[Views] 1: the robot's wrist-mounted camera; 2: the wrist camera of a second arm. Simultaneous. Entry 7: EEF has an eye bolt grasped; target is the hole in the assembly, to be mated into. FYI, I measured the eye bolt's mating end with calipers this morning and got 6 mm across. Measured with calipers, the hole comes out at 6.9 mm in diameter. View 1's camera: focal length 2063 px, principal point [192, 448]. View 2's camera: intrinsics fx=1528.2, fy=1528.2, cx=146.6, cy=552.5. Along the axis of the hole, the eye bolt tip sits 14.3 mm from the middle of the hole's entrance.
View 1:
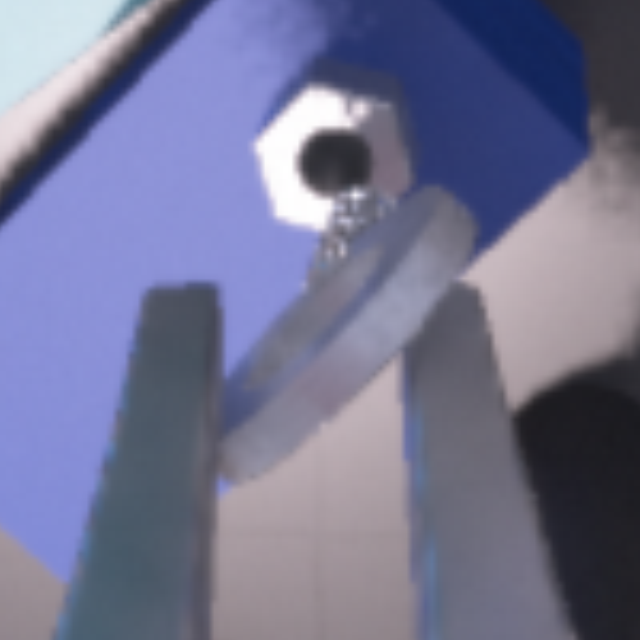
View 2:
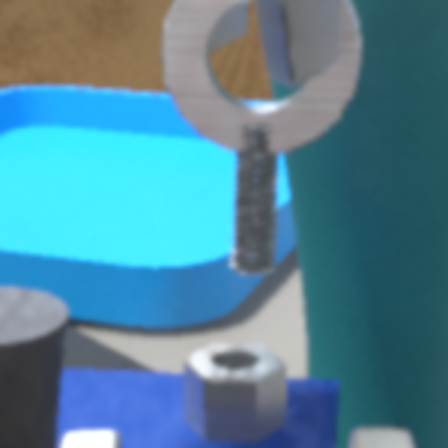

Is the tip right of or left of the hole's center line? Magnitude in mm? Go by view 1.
Right, 3.8 mm

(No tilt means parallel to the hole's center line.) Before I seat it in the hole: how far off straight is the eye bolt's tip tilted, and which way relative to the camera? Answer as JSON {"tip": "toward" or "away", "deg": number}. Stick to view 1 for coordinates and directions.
{"tip": "away", "deg": 2}

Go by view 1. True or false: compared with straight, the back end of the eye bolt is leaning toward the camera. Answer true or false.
true
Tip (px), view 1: [365, 219]
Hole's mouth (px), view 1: [333, 163]
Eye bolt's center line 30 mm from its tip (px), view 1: [328, 348]
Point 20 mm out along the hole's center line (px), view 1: [310, 239]
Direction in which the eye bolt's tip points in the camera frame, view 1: [0.16, -0.39, 0.91]
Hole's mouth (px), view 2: [234, 360]
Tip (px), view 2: [253, 268]
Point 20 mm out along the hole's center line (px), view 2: [236, 218]
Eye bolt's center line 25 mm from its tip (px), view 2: [260, 73]
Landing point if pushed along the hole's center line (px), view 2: [251, 369]
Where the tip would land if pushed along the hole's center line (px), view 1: [377, 166]

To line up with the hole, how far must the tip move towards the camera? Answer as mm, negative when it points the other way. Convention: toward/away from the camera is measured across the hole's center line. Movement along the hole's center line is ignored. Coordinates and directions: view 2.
-3.1

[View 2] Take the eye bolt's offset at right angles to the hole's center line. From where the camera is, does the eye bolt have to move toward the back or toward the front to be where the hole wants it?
back
